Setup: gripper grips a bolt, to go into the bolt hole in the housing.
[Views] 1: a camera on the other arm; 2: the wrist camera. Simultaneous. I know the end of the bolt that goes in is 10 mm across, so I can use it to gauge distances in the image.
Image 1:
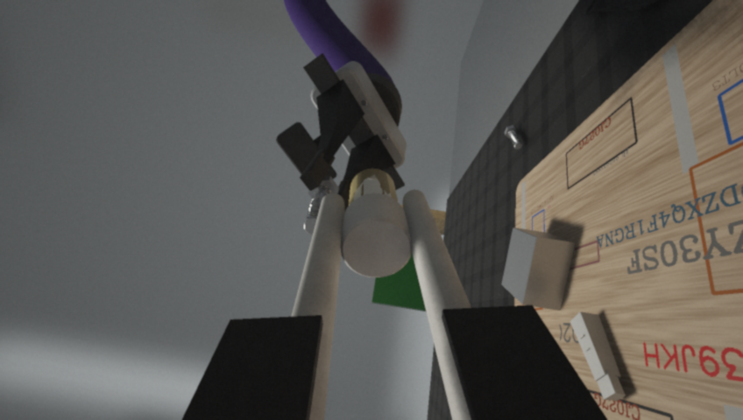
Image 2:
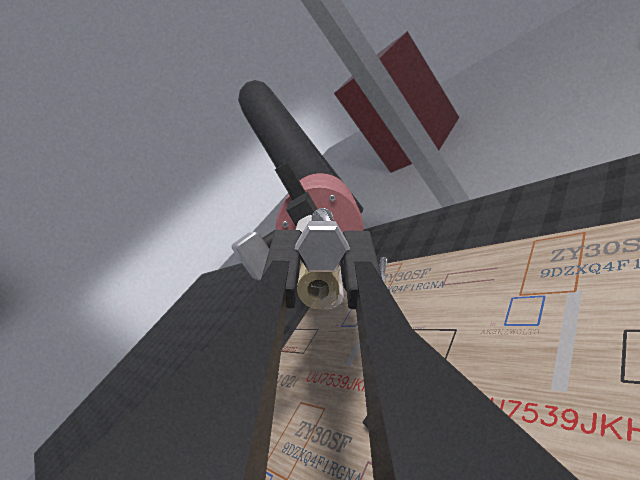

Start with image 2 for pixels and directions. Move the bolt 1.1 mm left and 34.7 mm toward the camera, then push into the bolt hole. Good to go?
No. That move goes the wrong way. Shift the bolt 1.1 mm left and 34.7 mm away from the camera. Then slide it straight in.
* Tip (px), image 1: (313, 226)
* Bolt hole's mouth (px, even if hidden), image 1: (372, 189)
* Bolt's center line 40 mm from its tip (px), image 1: (322, 193)
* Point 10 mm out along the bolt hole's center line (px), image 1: (372, 181)
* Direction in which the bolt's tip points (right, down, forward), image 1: [0.03, 0.46, -0.89]
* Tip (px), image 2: (322, 218)
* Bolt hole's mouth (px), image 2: (318, 289)
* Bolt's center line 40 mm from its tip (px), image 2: (322, 242)
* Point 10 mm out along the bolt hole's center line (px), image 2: (318, 298)
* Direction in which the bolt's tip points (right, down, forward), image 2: [0.01, -0.26, 0.97]
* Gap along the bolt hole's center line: 0.7 mm
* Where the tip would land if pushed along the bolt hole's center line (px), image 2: (322, 218)
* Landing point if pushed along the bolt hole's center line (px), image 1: (313, 227)
